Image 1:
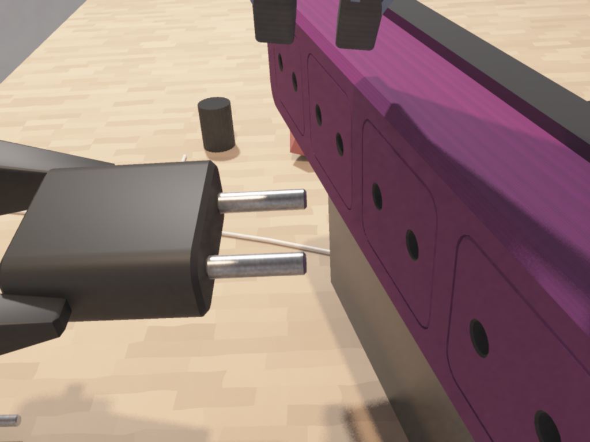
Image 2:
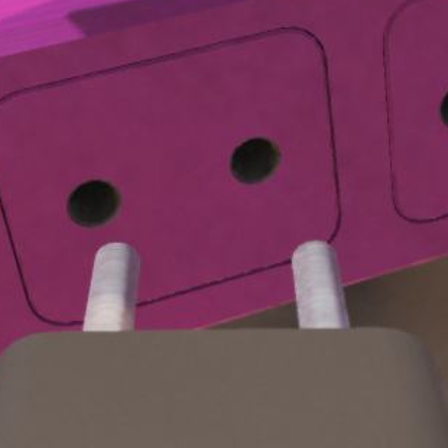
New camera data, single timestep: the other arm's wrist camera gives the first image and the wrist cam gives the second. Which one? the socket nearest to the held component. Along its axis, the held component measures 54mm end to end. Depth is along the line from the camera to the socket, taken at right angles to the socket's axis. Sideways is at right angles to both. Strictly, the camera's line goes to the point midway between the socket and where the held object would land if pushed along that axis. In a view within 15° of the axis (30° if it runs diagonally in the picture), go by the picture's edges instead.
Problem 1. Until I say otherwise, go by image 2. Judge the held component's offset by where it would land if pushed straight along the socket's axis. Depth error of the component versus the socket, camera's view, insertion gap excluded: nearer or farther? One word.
nearer
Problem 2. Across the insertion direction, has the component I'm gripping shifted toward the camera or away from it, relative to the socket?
It has shifted toward the camera.
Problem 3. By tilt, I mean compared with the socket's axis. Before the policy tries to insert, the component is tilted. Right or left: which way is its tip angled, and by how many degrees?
Right, 15.5 degrees
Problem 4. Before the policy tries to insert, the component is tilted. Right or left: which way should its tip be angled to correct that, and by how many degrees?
Left, 15.5 degrees
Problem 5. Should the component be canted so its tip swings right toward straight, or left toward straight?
Left
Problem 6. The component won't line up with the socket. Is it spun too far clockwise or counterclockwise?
It's spun 7.4° too far clockwise.
